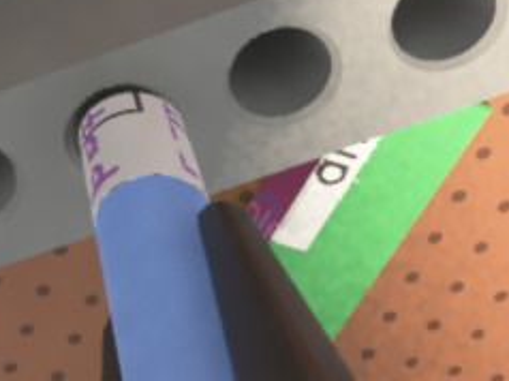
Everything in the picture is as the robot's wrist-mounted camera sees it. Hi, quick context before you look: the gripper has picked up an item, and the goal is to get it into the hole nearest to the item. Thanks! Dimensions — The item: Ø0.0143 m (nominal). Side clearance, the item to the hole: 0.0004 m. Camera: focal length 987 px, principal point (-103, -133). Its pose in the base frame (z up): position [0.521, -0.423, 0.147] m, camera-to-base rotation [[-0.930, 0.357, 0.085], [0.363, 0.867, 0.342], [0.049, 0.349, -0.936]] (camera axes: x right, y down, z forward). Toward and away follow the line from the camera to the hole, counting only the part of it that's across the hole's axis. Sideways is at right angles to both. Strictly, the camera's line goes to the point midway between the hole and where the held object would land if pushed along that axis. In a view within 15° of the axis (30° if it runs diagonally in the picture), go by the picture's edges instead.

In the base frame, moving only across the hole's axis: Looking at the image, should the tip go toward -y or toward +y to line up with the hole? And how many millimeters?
+y, 4 mm
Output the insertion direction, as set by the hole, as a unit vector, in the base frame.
[0.00, 0.00, -1.00]
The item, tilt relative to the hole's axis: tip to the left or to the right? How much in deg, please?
right, 6°
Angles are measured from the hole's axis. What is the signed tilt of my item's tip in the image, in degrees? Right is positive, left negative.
6°
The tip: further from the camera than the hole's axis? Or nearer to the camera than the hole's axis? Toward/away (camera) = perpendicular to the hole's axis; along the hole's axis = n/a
nearer
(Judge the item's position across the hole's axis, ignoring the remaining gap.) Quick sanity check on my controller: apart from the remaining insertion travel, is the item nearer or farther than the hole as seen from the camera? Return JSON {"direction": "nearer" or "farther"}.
{"direction": "nearer"}
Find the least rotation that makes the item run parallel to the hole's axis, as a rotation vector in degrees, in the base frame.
[1, -6, 0]
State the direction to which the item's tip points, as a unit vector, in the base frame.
[-0.11, -0.01, -0.99]
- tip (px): (130, 133)
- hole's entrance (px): (123, 133)
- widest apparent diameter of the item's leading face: 105 px
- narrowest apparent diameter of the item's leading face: 83 px
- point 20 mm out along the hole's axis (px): (164, 229)
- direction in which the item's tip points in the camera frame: [0.05, -0.40, 0.92]
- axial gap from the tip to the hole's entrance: 6 mm
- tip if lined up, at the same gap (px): (134, 159)
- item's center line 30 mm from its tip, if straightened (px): (204, 298)
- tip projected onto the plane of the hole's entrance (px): (119, 109)
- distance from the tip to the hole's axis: 4 mm
